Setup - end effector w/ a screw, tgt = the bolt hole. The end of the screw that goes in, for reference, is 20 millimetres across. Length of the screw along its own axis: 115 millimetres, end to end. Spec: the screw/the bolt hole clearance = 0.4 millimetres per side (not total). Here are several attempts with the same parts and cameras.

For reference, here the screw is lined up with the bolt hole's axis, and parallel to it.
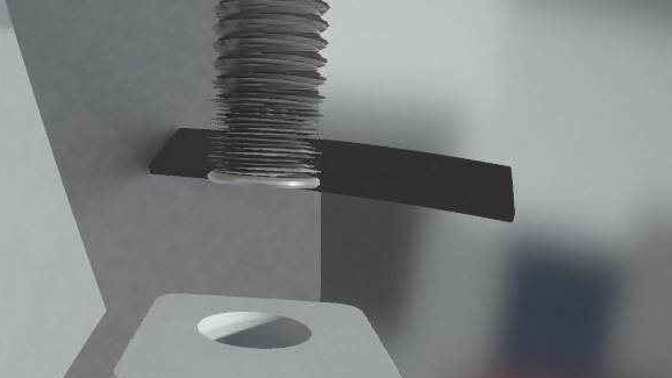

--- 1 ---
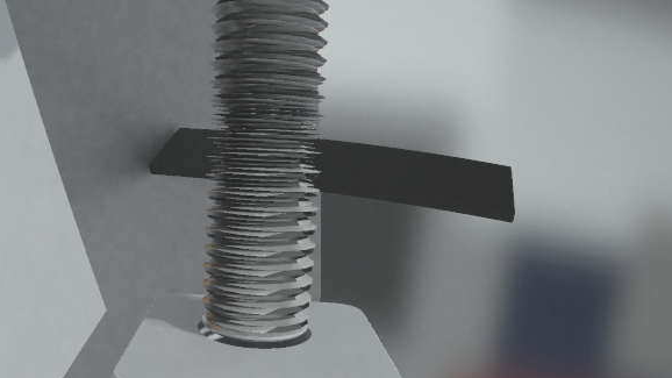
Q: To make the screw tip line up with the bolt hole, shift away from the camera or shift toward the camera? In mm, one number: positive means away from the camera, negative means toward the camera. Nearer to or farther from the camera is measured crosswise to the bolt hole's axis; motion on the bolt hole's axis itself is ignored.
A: 0.2
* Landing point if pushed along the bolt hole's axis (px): [254, 328]
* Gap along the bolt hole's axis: 0.7 mm

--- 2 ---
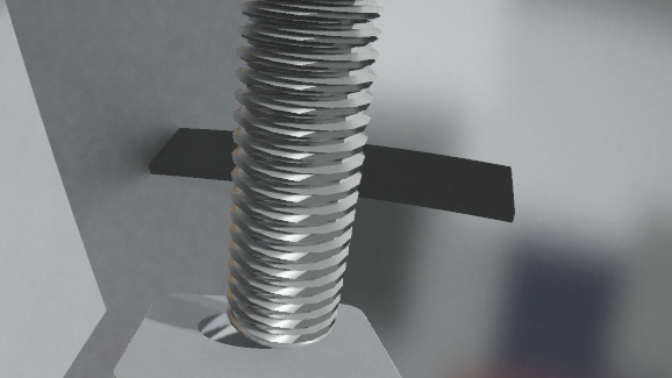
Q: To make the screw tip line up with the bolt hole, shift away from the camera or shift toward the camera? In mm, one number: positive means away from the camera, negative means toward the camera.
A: 1.4
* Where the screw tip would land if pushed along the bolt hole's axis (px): [279, 333]
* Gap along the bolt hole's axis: 3.4 mm

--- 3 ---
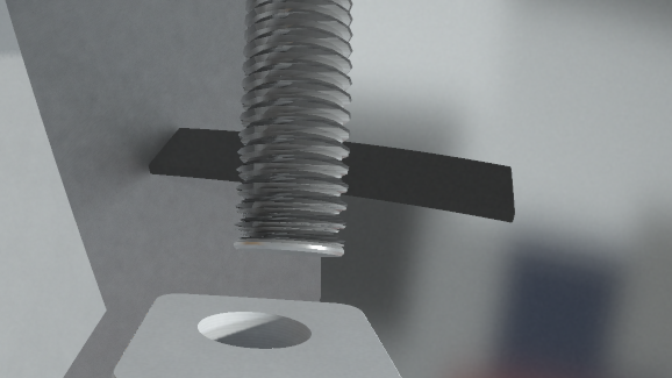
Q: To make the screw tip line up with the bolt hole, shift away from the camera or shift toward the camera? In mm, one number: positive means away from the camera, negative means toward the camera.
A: 1.2
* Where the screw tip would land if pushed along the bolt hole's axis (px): [282, 332]
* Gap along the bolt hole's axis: 14.6 mm
